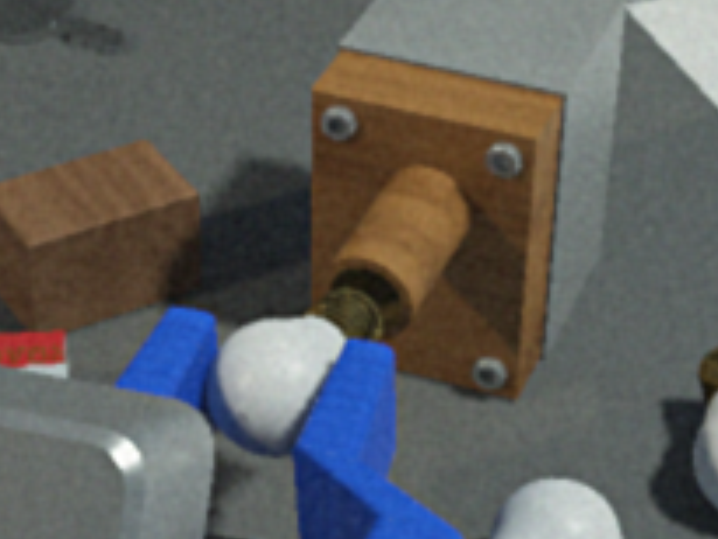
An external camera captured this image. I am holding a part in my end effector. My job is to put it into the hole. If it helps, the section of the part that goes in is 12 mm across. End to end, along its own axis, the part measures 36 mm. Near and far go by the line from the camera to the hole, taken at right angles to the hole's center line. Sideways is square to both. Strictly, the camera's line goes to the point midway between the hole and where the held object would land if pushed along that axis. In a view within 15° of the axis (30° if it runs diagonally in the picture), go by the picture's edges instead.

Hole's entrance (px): (366, 299)
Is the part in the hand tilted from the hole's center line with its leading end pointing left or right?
Right
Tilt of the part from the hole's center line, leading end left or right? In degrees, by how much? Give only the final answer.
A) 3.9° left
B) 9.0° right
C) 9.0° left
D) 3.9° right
B
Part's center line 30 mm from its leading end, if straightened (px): (282, 426)
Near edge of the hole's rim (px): (382, 274)
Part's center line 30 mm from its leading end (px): (261, 401)
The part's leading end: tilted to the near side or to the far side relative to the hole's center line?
Far side
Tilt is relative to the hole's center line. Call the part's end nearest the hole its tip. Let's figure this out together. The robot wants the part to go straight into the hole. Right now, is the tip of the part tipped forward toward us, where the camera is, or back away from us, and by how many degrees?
Back away from us, 3.1 degrees.
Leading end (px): (352, 318)
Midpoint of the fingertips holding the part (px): (282, 380)
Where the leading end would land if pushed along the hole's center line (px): (364, 300)
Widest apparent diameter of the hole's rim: 77 px
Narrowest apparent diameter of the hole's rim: 58 px
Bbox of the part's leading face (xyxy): [322, 287, 383, 349]
